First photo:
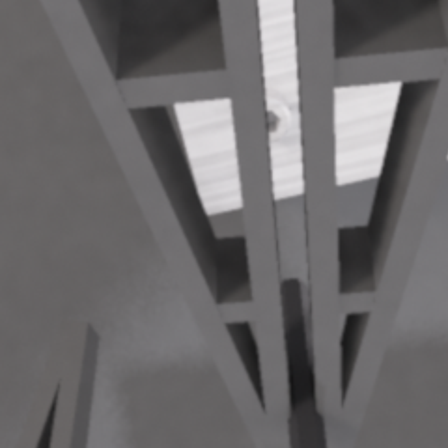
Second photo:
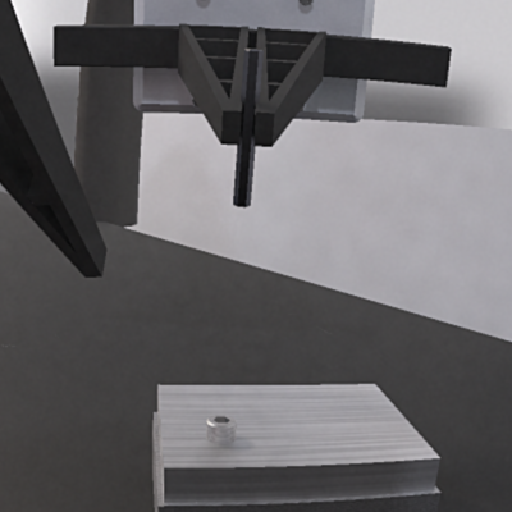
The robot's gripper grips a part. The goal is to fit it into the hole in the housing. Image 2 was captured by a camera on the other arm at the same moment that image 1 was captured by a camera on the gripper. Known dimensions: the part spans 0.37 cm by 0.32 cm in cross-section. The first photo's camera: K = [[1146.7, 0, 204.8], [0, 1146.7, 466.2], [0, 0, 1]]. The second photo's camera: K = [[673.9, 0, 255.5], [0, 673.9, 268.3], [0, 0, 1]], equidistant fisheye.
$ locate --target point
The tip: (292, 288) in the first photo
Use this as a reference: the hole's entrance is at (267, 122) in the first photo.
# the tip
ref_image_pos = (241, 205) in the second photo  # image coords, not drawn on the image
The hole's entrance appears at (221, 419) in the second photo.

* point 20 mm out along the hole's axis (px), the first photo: (270, 178)
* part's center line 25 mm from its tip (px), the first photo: (308, 444)
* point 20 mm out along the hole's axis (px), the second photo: (226, 334)
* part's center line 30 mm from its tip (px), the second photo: (253, 58)
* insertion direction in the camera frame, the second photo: [-0.06, 0.98, 0.20]
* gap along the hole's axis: 48.0 mm
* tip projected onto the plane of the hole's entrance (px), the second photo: (229, 422)
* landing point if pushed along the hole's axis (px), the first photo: (280, 129)
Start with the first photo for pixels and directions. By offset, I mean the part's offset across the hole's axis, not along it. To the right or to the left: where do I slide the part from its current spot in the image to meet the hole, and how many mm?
To the left, 1.8 mm
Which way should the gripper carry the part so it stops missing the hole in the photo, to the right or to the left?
It should carry it to the left.
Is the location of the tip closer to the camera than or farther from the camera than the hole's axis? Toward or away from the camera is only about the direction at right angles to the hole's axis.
farther
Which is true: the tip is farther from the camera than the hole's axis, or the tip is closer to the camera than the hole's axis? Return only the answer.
farther
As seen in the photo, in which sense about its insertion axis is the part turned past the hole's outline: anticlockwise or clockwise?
clockwise
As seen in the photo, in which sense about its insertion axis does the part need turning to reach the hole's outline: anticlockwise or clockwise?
anticlockwise
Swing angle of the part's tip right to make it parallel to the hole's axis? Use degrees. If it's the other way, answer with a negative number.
1
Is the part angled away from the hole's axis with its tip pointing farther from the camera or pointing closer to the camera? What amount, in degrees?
closer, 9°
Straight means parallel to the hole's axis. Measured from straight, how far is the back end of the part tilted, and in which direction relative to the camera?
9°, away from the camera
